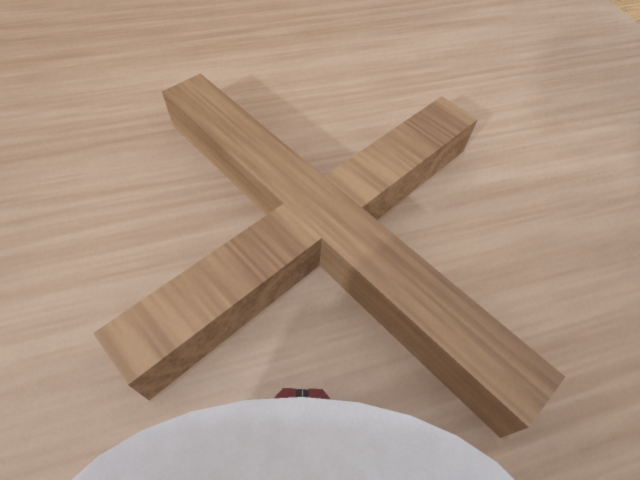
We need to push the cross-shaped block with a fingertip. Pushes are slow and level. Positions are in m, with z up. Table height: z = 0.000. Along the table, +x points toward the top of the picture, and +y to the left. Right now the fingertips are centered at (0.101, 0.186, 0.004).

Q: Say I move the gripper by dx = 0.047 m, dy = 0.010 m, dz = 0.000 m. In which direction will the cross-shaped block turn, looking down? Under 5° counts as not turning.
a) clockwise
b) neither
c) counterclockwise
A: a
